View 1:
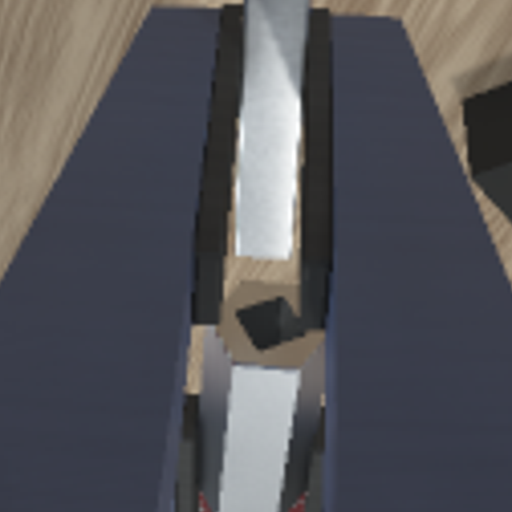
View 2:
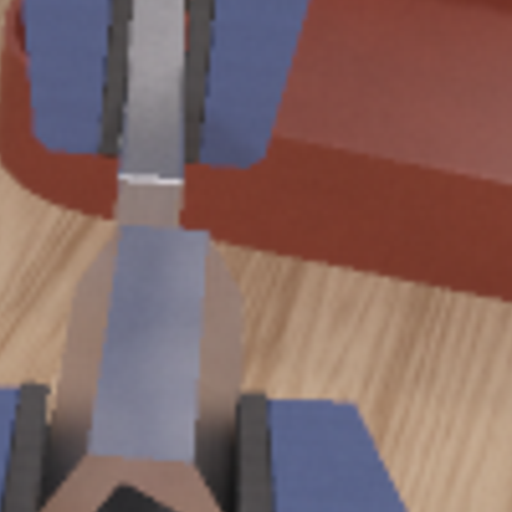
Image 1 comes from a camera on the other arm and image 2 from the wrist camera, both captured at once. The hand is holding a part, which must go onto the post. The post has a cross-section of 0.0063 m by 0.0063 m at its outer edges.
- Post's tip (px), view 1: [264, 238]
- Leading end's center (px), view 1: [270, 323]
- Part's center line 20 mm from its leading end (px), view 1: [258, 418]
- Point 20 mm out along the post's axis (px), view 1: [257, 349]
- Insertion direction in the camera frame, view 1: [0.02, -0.82, -0.57]
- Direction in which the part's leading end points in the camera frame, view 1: [0.06, -0.81, -0.58]
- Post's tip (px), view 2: [148, 207]
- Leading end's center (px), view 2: [159, 290]
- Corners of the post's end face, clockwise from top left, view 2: [119, 176], [183, 181], [177, 238], [114, 233]
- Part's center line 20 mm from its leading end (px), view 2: [147, 411]
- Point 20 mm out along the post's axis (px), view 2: [144, 309]
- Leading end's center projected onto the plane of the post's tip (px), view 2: [161, 213]
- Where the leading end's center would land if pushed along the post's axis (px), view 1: [276, 236]
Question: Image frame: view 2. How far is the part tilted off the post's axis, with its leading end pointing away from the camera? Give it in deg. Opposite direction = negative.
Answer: 0
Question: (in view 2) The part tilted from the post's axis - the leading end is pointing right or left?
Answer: Right
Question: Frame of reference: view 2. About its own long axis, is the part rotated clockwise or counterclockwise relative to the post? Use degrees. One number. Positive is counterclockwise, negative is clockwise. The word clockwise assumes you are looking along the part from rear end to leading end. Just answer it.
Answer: -28
